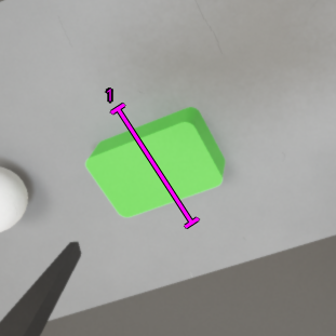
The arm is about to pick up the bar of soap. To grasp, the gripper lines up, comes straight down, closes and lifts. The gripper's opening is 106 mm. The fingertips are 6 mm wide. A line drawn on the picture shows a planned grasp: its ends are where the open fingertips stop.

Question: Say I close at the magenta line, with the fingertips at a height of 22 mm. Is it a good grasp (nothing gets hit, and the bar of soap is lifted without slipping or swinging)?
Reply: Yes
